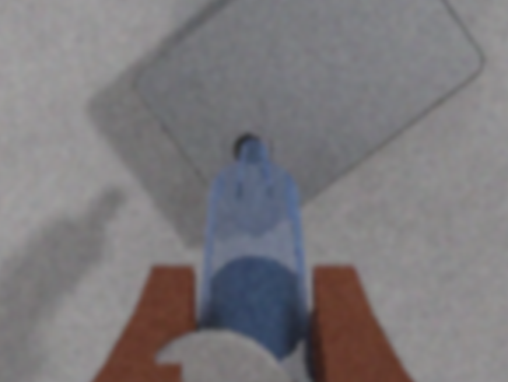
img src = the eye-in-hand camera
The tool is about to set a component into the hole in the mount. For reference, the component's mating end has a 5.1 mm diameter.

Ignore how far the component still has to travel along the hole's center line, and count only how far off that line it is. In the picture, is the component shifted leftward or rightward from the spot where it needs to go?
It's shifted rightward.
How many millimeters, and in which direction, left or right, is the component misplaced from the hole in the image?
3.8 mm, right
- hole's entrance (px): x=248, y=149
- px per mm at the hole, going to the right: 5.6
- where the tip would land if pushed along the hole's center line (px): x=270, y=147
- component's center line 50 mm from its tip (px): x=253, y=303
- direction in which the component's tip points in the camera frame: [-0.03, -0.50, 0.87]
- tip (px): x=254, y=152
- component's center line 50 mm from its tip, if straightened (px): x=207, y=166
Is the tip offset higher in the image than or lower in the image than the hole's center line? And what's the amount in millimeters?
higher, 0.4 mm
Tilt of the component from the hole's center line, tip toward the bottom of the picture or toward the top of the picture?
up
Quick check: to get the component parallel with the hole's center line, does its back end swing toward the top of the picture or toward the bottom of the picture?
up
